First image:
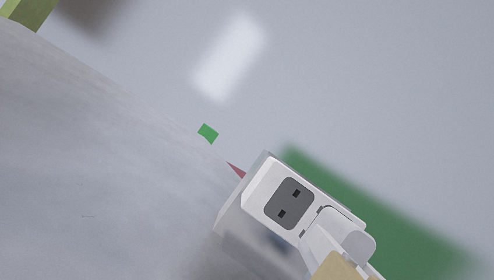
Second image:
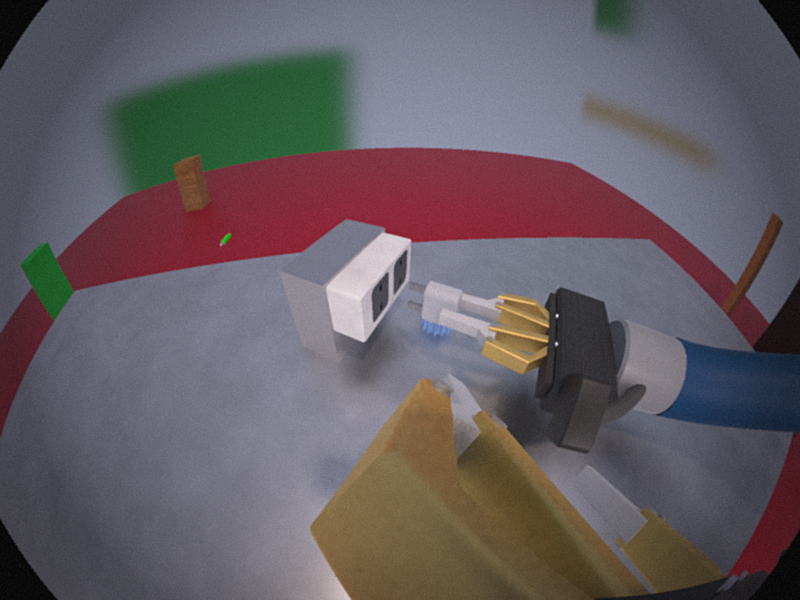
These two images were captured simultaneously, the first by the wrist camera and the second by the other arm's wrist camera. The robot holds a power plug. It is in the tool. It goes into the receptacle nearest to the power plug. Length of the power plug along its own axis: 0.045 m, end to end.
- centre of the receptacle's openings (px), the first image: (289, 203)
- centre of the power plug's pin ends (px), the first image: (311, 221)
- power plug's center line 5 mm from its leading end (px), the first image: (314, 225)
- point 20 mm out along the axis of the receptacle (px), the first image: (295, 213)
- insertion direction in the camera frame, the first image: [0.00, 0.00, 1.00]
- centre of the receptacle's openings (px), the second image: (380, 297)
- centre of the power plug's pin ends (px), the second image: (409, 294)
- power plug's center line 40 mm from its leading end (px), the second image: (452, 308)
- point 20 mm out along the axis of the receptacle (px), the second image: (401, 304)
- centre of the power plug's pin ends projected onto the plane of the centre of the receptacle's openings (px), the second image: (387, 287)
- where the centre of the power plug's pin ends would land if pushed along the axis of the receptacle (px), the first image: (302, 210)
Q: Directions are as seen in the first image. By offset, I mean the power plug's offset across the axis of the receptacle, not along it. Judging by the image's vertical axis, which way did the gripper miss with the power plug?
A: Down
